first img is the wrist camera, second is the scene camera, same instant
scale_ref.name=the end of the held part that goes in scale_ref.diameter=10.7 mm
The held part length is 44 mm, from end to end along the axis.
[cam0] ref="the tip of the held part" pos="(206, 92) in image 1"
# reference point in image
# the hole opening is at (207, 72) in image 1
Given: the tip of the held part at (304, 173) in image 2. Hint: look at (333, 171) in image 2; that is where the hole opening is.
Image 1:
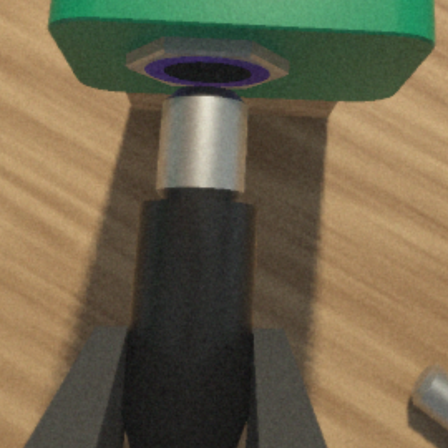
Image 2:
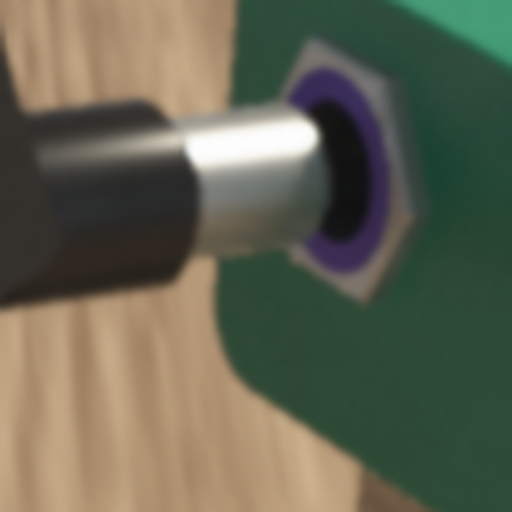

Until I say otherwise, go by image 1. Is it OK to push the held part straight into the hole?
Yes. It's lined up and straight, so push it straight in.
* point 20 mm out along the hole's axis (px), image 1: (198, 234)
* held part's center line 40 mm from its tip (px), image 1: (184, 442)
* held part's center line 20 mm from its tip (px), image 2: (78, 203)
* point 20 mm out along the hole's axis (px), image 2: (109, 201)
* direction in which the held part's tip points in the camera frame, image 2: [0.83, -0.20, 0.52]
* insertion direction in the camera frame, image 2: [0.83, -0.20, 0.52]
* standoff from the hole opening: 2.7 mm
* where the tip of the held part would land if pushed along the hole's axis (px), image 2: (333, 169)
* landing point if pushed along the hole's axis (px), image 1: (207, 72)
